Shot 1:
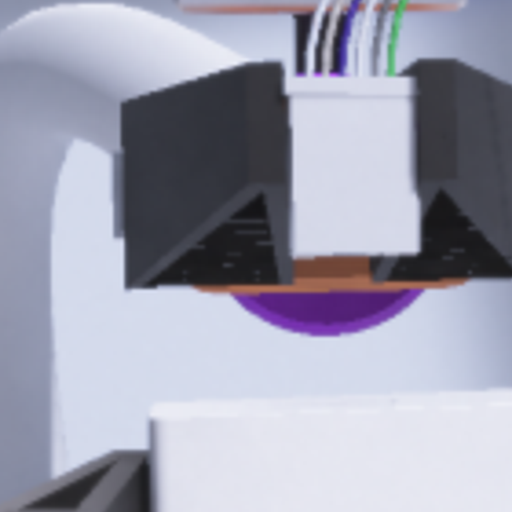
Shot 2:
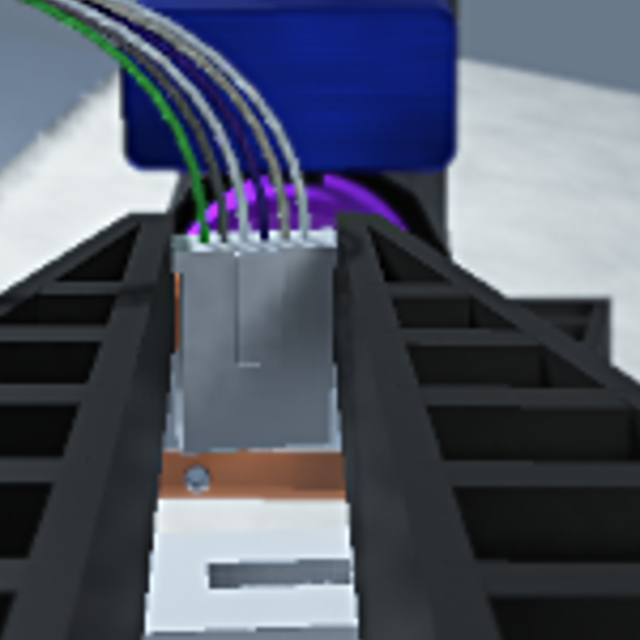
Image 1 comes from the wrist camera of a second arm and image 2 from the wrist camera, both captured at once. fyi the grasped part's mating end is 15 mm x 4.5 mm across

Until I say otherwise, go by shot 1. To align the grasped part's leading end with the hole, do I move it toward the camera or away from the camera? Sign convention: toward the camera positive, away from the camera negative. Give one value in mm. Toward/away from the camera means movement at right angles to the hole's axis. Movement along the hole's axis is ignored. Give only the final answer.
4.5
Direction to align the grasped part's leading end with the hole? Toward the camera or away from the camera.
Toward
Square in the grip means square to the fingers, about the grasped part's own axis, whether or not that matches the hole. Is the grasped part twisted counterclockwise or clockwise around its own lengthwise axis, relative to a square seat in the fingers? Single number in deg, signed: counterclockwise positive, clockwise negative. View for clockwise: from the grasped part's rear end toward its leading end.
8
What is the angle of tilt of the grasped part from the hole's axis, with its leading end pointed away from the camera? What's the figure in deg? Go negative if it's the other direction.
0
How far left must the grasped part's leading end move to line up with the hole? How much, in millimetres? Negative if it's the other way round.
2.8
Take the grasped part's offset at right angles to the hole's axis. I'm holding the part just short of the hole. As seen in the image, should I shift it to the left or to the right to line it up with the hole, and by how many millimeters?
To the left, 2.8 mm
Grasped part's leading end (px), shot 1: (354, 255)
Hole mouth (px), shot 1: (334, 403)
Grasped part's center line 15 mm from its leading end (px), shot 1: (351, 131)
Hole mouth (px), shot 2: (280, 573)
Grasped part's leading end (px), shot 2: (253, 440)
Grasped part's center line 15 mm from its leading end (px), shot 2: (254, 299)
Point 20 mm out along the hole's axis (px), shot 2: (282, 396)
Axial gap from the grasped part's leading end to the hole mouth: 17.3 mm
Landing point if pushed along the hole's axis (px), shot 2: (252, 597)
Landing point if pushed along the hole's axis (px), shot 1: (357, 399)
